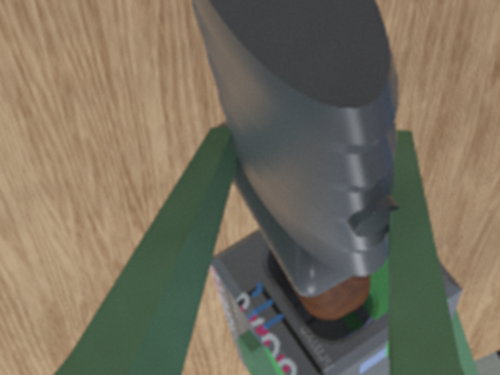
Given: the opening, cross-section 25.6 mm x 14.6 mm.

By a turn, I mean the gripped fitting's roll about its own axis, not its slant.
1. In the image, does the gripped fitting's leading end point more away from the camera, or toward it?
away
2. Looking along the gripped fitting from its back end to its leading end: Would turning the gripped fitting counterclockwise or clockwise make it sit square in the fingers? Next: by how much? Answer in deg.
clockwise, 32 deg
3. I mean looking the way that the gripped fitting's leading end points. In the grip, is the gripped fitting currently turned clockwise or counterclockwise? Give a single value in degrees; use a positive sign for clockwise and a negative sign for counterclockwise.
-32
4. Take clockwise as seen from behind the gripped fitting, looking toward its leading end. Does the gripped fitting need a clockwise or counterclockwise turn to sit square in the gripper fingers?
clockwise
